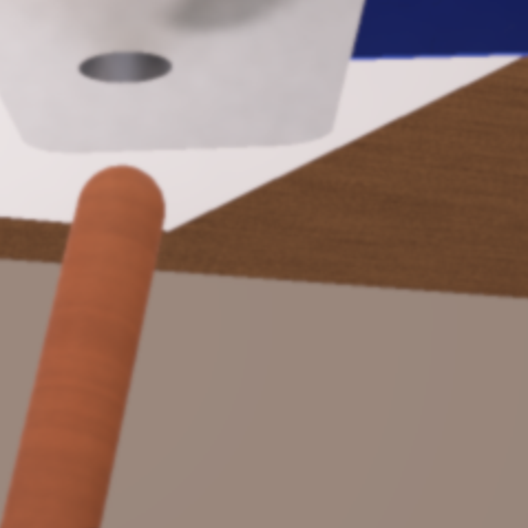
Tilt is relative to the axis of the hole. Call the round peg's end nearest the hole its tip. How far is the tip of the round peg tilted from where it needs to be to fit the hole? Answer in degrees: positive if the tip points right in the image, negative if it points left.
+11°

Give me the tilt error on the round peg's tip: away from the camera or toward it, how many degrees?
Away from the camera, 15°

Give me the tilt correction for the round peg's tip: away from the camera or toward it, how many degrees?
Toward the camera, 15°

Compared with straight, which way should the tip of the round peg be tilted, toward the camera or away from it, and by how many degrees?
Toward the camera, 15°

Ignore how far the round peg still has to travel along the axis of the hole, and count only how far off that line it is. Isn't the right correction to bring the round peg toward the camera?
No

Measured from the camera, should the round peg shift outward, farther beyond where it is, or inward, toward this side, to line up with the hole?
Outward

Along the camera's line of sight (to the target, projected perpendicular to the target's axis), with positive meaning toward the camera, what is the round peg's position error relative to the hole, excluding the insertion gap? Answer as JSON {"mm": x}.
{"mm": 1.8}
